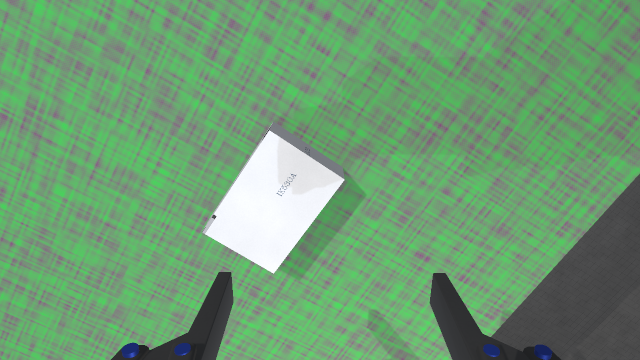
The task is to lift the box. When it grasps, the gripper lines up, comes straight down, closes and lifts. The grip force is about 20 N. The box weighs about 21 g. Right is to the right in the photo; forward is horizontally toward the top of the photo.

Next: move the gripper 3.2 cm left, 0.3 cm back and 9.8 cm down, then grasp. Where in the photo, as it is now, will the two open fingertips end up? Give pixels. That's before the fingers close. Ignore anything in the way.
(212, 198) and (339, 199)

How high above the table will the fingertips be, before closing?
0.6 cm

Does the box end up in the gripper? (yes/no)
yes
